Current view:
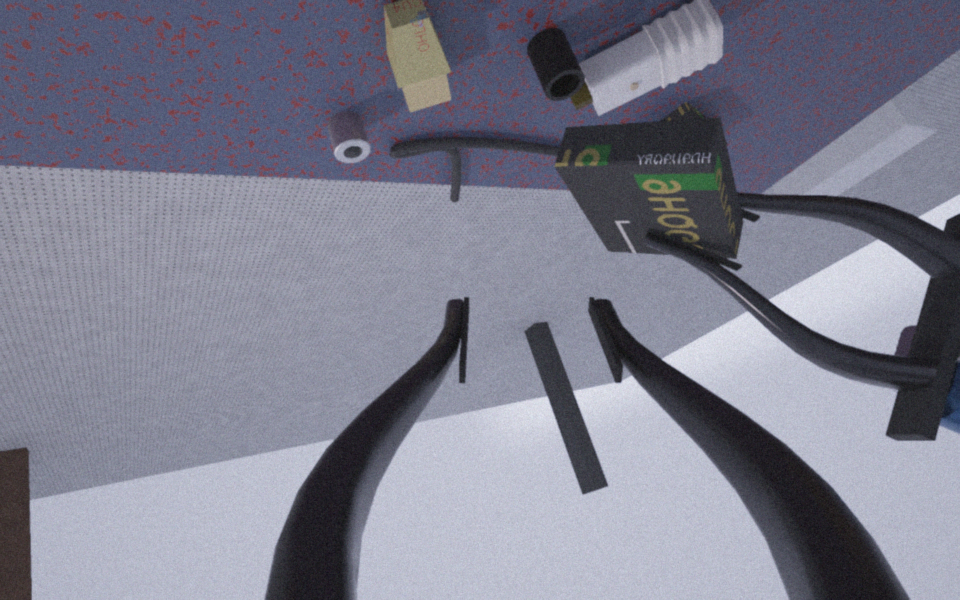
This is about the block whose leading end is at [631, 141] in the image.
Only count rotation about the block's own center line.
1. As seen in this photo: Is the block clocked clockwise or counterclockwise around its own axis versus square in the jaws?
Counterclockwise
